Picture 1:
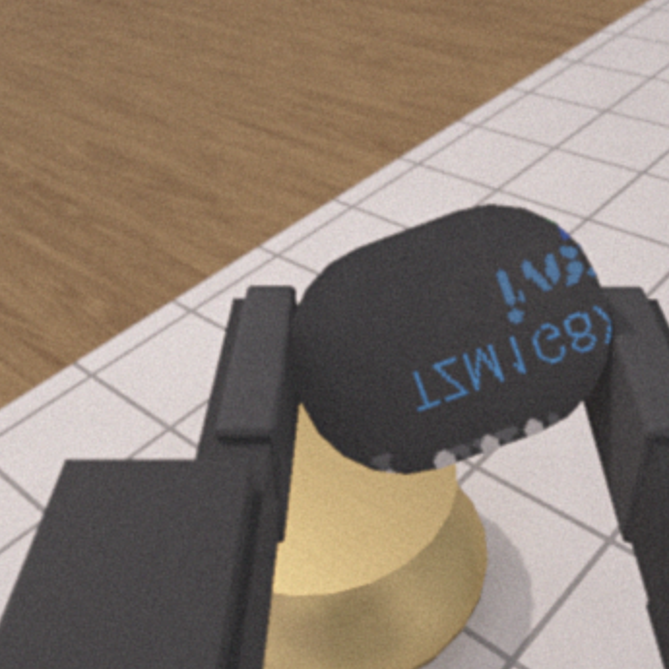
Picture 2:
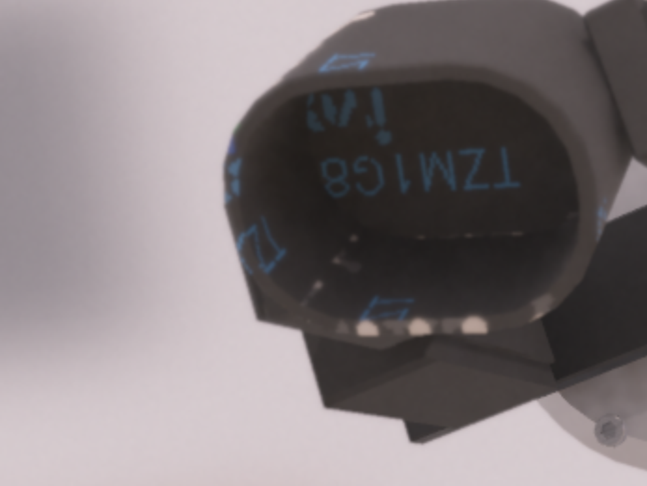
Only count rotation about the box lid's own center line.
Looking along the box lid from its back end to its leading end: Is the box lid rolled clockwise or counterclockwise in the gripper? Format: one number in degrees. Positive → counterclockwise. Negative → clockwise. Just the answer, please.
20
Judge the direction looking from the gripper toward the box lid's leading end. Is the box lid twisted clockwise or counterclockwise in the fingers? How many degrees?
20° counterclockwise
